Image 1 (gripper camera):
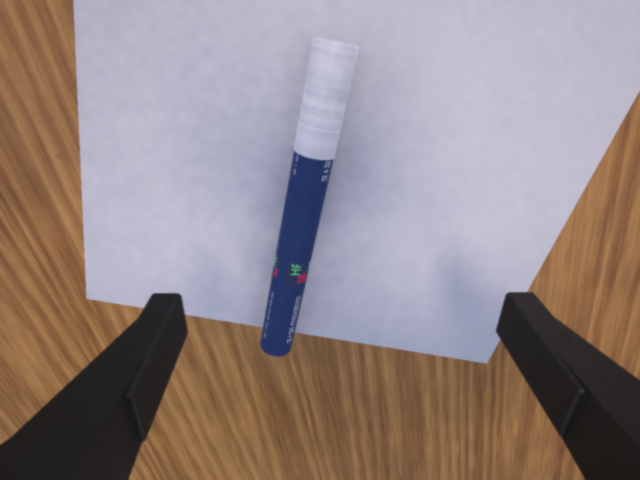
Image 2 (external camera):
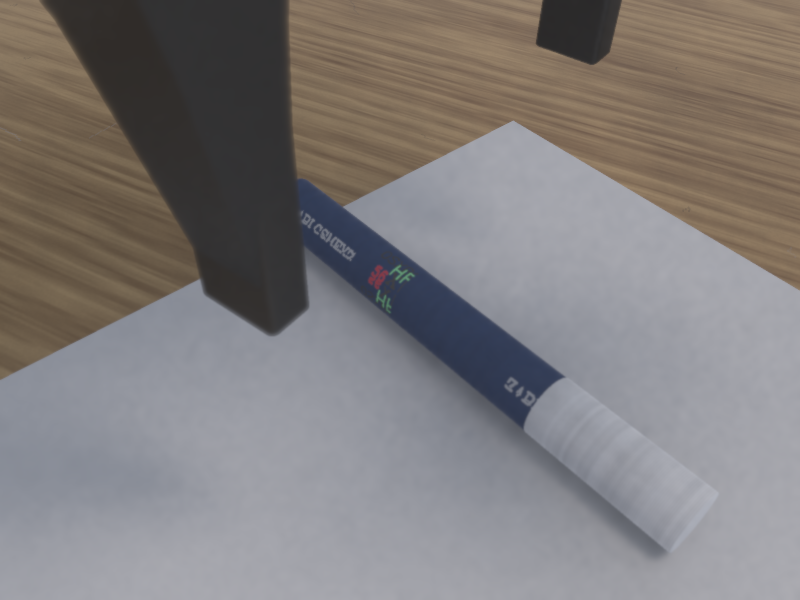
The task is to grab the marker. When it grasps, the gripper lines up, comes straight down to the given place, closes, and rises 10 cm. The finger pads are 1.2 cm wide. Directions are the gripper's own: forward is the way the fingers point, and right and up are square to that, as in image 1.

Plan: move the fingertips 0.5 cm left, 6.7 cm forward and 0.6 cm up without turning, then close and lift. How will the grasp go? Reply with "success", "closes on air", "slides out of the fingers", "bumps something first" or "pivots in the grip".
success

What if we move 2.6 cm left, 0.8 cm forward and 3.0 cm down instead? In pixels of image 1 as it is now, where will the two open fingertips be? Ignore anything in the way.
(124, 372) and (394, 370)

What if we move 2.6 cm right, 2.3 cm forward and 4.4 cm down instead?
(284, 367) and (515, 365)
